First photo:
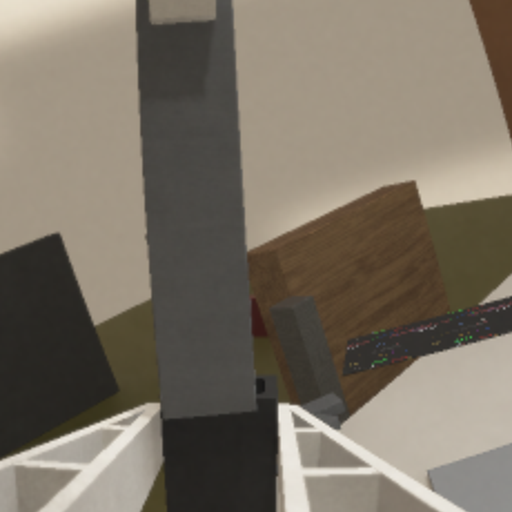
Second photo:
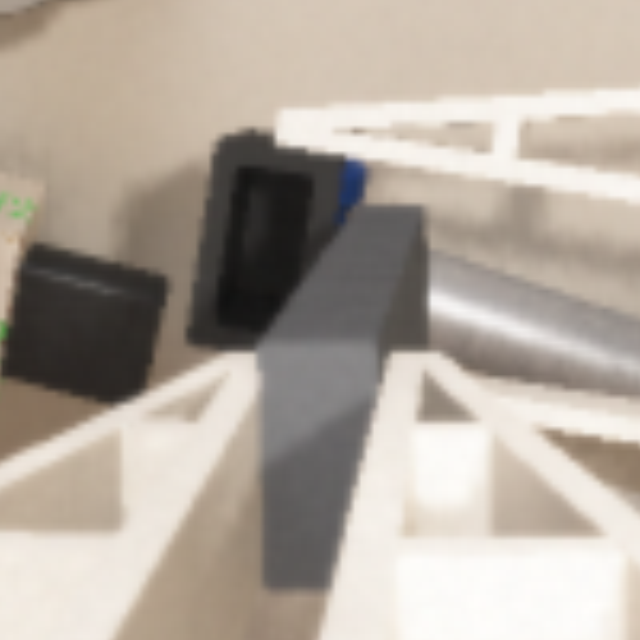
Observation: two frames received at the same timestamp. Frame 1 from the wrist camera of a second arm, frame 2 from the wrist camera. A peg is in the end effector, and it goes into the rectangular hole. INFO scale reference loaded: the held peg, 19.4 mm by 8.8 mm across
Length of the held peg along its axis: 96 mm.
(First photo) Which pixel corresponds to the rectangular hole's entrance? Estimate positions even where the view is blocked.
x=220, y=385

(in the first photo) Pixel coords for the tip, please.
x=208, y=408

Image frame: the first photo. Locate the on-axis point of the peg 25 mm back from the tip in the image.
x=199, y=291

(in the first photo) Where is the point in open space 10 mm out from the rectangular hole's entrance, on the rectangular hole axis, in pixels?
x=219, y=344

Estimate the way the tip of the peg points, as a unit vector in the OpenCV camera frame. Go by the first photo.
[0.06, 0.99, 0.10]

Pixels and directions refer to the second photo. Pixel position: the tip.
x=391, y=282

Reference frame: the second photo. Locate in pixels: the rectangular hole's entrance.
x=263, y=251

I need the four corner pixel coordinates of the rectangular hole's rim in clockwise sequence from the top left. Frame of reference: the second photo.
x=236, y=163, x=315, y=176, x=290, y=337, x=211, y=325

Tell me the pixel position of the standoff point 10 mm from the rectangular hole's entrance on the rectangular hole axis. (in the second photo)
x=258, y=258

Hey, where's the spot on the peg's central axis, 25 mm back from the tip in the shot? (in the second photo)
x=379, y=315

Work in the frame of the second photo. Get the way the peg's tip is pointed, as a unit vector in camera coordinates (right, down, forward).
[0.03, 0.01, 1.00]

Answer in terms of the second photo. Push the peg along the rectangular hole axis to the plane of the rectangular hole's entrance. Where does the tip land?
x=391, y=281

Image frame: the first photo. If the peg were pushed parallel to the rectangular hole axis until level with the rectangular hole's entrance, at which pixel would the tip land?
x=208, y=412

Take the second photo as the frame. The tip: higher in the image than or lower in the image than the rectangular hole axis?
lower

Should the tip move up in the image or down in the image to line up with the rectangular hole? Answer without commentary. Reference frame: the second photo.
up

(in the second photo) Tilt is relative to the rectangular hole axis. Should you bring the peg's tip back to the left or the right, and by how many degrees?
The left, 4°

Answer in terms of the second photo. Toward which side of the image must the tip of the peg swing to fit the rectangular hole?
Left

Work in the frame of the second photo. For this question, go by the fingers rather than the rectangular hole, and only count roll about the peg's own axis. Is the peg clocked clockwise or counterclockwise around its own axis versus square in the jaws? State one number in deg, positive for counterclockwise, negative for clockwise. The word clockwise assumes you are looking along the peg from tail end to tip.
0

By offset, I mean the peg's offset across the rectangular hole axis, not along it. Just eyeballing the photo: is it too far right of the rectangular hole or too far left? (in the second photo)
It's too far right.

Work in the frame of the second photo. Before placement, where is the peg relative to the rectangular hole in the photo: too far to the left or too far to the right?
It's too far to the right.

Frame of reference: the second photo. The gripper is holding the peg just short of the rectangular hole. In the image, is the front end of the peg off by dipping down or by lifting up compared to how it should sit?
up

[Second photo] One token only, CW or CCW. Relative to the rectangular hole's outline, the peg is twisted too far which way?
CCW
